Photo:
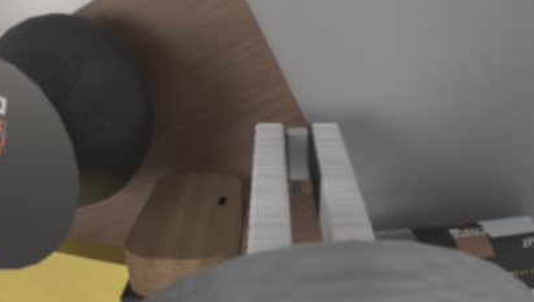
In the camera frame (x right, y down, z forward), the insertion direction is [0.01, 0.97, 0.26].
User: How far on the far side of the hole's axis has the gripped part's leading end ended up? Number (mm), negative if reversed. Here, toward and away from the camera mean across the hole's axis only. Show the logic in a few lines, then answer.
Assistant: Leading end at [296, 191], hole at [222, 201]
Gap along the axis ≈ 5.0 mm
Pushed straight in, it lands at [296, 203]
Its miss has a component of 3.9 px closer to the camera
Scale that way ≈ 1.06 px/mm
Offset = 3.9 / 1.06 = 3.7 mm
So: -3.7
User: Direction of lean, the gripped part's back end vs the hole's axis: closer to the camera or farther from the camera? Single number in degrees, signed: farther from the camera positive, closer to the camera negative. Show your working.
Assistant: Leading end at [296, 191]
20 mm back along its center line: [297, 141]
If it were straight, that would be at [297, 141]
The difference has a component of 0.0 px closer to the camera
At about 0.84 px/mm, that's 0.0 / 0.84 = 0.0 mm
Its back end leans asin(0.0 / 20) = 0° that way
So: 0
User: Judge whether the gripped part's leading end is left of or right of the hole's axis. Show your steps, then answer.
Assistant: Leading end at [296, 191], hole at [222, 201]
Gap along the axis ≈ 5.0 mm
Pushed straight in, it lands at [296, 203]
Its miss has a component of 74.0 px right
Scale that way ≈ 2.58 px/mm
Offset = 74.0 / 2.58 = 28.7 mm
So: Right
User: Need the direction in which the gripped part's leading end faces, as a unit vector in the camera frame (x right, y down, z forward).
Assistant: [0.01, 0.97, 0.26]
